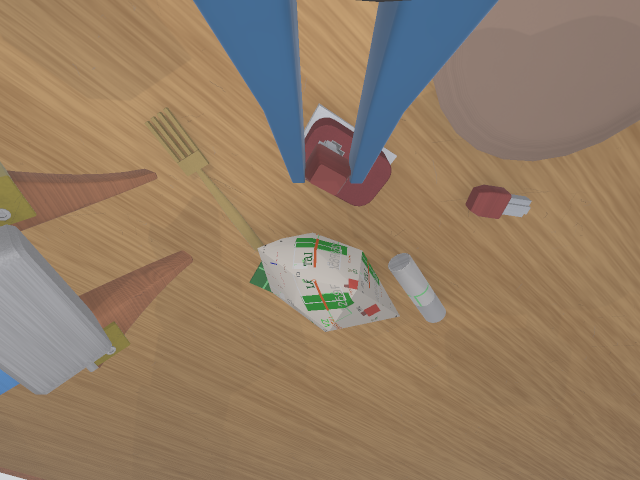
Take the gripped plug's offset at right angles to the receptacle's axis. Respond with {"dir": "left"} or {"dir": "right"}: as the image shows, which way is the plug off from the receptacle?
{"dir": "left"}
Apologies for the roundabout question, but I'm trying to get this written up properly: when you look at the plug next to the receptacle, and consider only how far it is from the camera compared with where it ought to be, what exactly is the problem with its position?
It's too close to the camera
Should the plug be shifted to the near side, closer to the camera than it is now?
No
